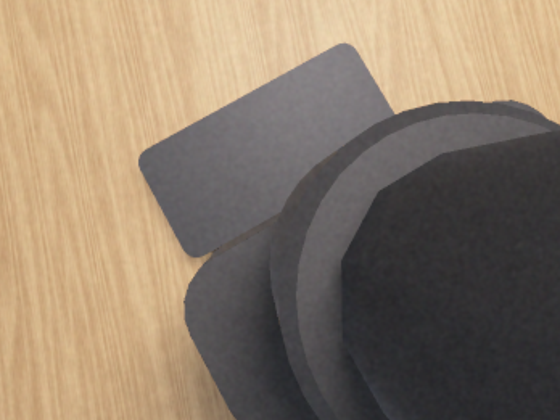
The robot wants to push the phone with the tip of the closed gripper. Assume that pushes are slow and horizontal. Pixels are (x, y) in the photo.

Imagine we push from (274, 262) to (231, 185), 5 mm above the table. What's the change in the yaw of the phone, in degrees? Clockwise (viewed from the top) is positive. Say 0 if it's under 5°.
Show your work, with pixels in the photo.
In the photo, it goes mostly up.
The center of mass is at (271, 148).
The push's line passes left of the center of mass.
Pushing up, left of the center of mass, turns it clockwise.
Answer: 18
